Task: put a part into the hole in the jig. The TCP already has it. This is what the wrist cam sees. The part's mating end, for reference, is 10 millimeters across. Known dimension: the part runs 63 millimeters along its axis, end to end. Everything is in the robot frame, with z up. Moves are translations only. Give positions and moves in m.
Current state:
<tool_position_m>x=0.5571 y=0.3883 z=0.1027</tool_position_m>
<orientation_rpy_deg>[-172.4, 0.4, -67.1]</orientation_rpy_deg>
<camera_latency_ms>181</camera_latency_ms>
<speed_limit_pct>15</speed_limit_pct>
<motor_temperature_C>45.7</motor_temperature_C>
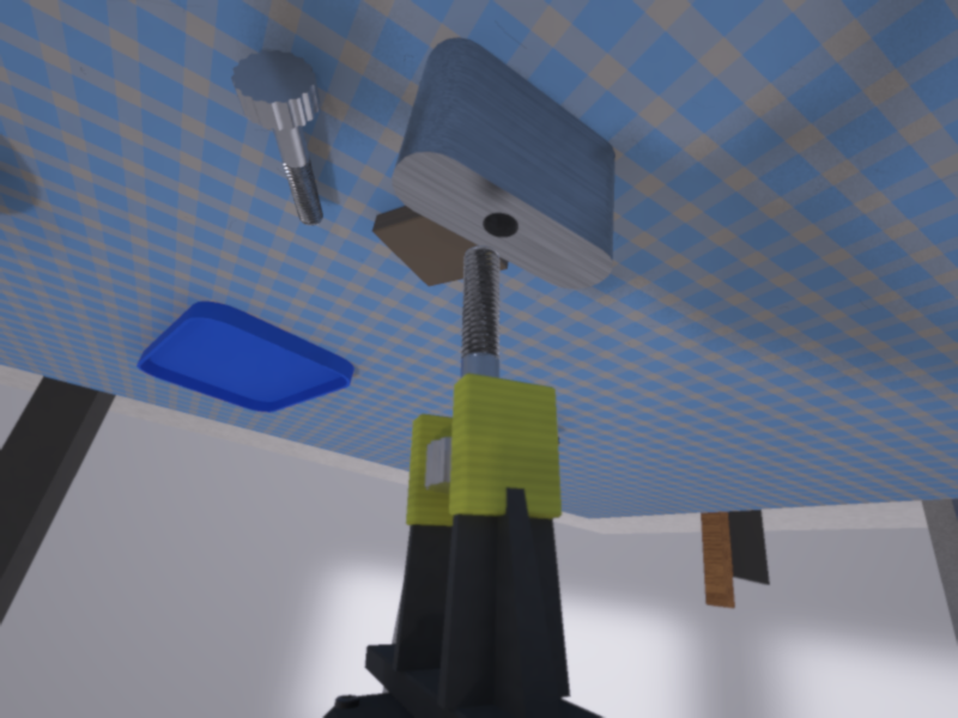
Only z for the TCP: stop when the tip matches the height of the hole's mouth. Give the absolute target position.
x=0.5571 y=0.3883 z=0.0900
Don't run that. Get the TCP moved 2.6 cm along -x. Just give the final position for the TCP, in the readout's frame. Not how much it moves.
x=0.5311 y=0.3883 z=0.1027
